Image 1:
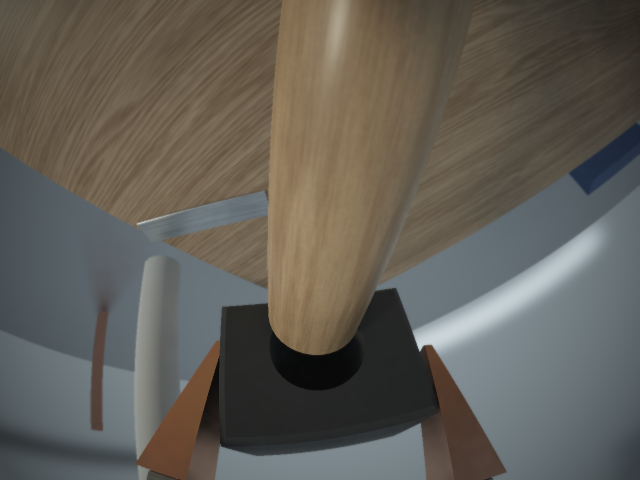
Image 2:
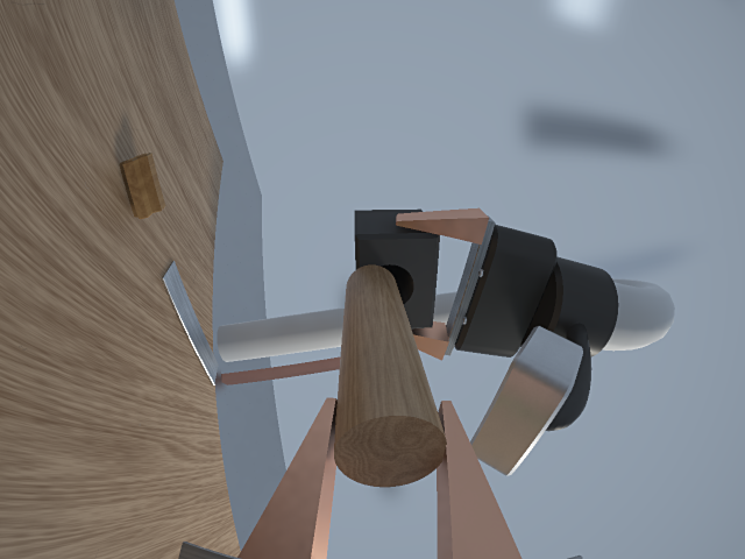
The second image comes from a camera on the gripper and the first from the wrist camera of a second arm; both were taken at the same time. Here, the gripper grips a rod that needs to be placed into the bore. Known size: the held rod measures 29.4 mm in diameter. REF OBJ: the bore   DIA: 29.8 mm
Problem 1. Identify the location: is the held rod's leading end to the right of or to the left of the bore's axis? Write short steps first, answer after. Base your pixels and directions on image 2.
Leading end at [371, 289], bore at [389, 287]
Gap along the axis ≈ 1.8 mm
Pushed straight in, it lands at [371, 287]
Its miss has a component of 17.5 px to the left
Scale that way ≈ 1.71 px/mm
Offset = 17.5 / 1.71 = 10.2 mm
Answer: left
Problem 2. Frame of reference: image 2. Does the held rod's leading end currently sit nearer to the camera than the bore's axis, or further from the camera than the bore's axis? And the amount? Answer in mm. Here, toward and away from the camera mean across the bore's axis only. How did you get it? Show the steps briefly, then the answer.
Image 2: leading end at [371, 289], bore at [389, 287]
Image 1: leading end at [314, 313], bore at [317, 344]
Let g be the gap along the axis, d the offset away from image 2's camera, and s the offset to the right in image 2
s ≈ -10.2 mm
In image 2 it looks -1.4 mm out along the axis: 0.47 g + 0.88 d + 0.05 s = -1.4
In image 1 it looks 10.2 mm out along the axis: 0.42 g - 0.28 d - 0.86 s = 10.2
Solving: g = 2.0 mm, d = -2.1 mm
Answer: 2.1 mm nearer
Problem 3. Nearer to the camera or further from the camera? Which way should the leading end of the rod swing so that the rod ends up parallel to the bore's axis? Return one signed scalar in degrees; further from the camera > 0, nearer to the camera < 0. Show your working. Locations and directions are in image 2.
If it were straight, the rod would be seen about 28° from end-on
It's seen about 21° from end-on
Its tail end leans 28 - 21 = 7° nearer to the camera, so its leading end points further from the camera
Answer: -7
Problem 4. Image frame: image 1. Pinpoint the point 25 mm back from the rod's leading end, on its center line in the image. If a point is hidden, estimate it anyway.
[325, 261]
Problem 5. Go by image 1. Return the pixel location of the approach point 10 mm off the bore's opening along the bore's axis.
[317, 330]
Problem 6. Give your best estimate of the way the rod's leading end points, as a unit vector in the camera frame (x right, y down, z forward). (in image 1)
[-0.13, 0.73, 0.67]
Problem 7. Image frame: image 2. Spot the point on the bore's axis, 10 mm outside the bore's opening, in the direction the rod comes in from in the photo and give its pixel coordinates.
[390, 296]
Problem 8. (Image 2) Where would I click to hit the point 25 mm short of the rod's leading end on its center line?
[373, 306]
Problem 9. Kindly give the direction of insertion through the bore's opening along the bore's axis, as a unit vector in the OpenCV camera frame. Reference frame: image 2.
[-0.05, -0.43, 0.90]
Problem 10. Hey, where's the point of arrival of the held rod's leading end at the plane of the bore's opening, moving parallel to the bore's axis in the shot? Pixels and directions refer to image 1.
[314, 316]
